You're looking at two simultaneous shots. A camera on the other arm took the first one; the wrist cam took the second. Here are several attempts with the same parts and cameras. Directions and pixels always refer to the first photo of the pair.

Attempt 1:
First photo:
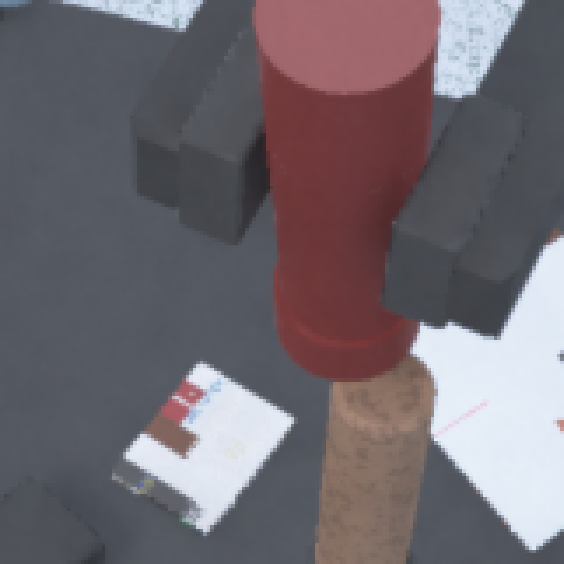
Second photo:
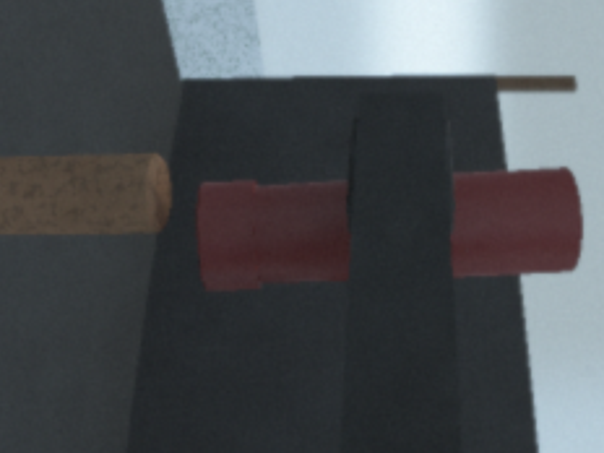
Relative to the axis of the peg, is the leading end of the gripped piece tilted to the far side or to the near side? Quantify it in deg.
Far side, 4°
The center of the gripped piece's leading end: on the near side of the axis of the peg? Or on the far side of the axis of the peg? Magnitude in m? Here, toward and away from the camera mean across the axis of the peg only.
Far side, 0.0053 m
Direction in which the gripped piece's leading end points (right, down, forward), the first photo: [0.03, 0.38, 0.92]

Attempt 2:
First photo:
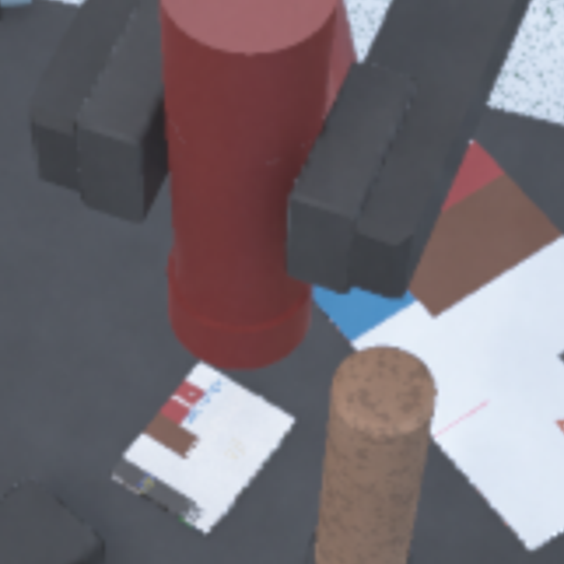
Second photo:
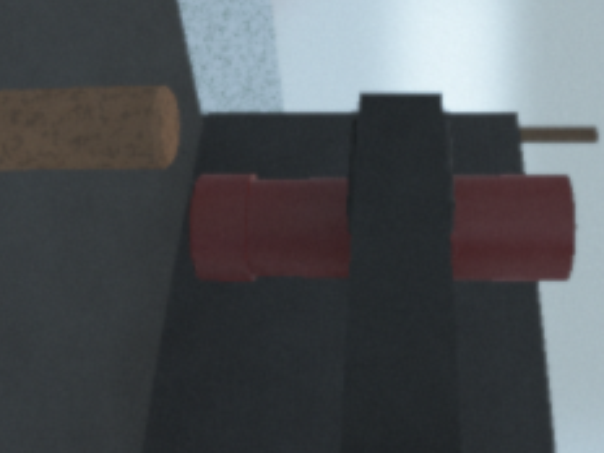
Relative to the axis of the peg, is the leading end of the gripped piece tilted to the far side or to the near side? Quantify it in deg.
0°
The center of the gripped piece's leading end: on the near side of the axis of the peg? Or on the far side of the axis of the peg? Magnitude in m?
Far side, 0.0081 m
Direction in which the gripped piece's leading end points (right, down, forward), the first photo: [-0.03, 0.44, 0.90]

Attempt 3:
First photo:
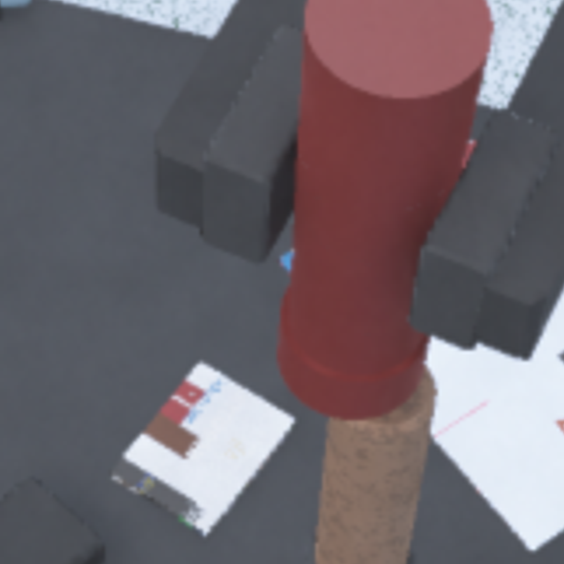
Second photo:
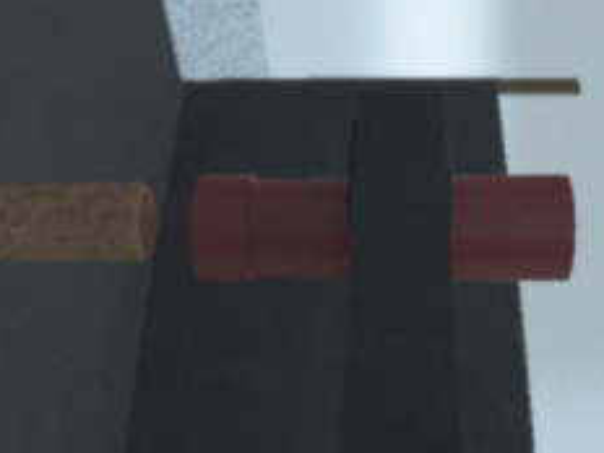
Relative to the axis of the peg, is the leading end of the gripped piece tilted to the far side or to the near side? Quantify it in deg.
Near side, 1°
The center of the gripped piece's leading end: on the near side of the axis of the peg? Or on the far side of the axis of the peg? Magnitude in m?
Near side, 0.0013 m
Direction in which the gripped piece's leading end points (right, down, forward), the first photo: [-0.04, 0.45, 0.89]

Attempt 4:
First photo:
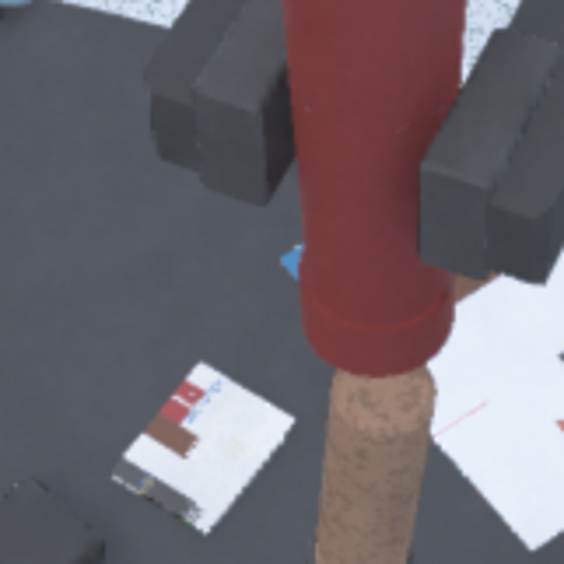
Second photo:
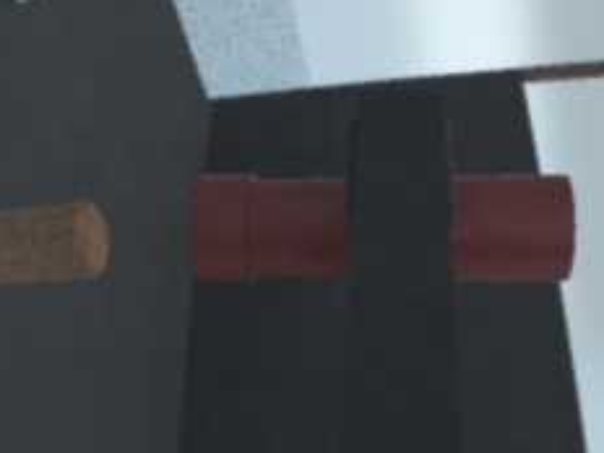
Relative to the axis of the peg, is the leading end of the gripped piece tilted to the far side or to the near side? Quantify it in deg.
Near side, 3°
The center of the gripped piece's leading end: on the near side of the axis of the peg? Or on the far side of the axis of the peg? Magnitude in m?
Near side, 0.0015 m
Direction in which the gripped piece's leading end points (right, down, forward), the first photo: [0.05, 0.50, 0.87]

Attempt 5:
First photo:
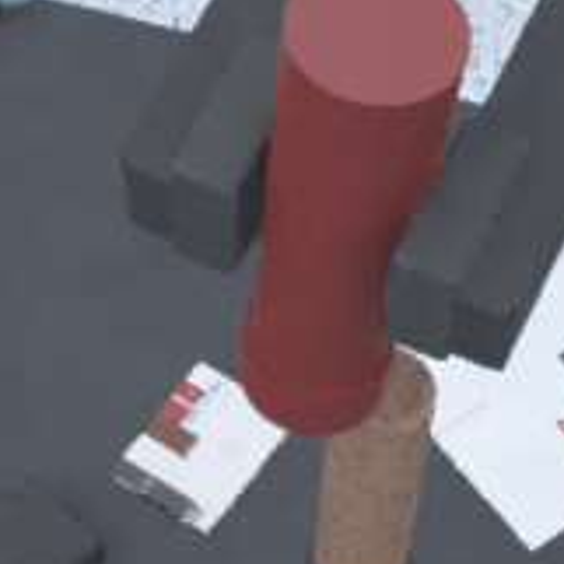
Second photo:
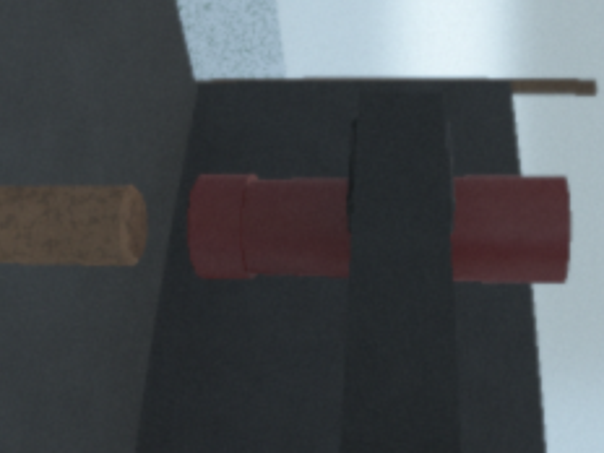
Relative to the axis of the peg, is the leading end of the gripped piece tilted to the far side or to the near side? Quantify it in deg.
Near side, 2°
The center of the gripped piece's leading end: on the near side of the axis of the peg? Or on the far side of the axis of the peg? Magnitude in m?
Near side, 0.0044 m
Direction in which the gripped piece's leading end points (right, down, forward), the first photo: [-0.09, 0.46, 0.88]
